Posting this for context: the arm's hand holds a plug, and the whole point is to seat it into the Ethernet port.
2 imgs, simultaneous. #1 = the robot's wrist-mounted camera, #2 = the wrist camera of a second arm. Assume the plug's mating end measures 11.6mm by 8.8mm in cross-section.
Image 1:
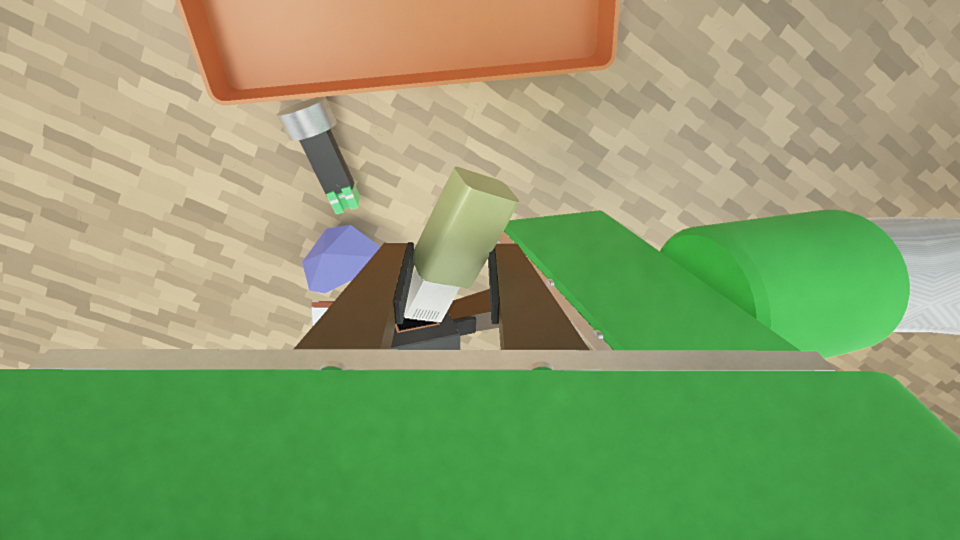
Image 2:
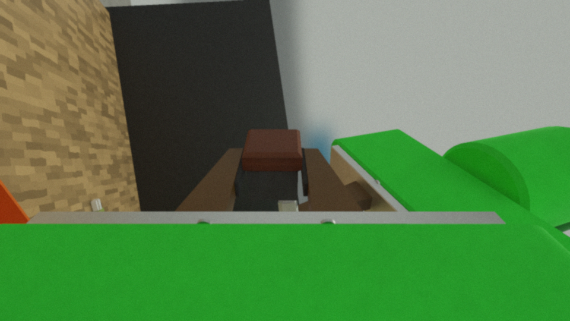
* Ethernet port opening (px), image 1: (415, 321)
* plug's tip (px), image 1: (419, 312)
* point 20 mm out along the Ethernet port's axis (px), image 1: (412, 265)
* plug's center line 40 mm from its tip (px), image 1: (480, 196)
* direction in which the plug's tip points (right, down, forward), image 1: [-0.44, 0.78, 0.44]
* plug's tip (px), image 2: (289, 199)
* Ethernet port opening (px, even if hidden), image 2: (274, 186)
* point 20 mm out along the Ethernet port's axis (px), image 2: (274, 218)
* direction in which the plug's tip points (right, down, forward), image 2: [-0.13, -0.98, -0.12]
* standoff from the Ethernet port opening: 8.0 mm
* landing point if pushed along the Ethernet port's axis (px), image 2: (289, 186)
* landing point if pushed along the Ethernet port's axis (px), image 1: (421, 334)
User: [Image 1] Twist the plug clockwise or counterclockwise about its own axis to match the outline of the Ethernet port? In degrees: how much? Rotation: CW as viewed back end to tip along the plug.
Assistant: clockwise, 3 deg
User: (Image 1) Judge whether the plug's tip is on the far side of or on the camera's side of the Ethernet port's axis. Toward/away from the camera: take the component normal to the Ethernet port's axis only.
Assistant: camera's side
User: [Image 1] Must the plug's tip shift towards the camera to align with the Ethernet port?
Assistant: no
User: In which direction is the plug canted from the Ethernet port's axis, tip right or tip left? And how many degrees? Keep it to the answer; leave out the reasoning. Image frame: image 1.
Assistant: left, 25 deg
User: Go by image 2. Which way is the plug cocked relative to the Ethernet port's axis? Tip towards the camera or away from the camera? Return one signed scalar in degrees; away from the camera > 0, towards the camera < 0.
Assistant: 24
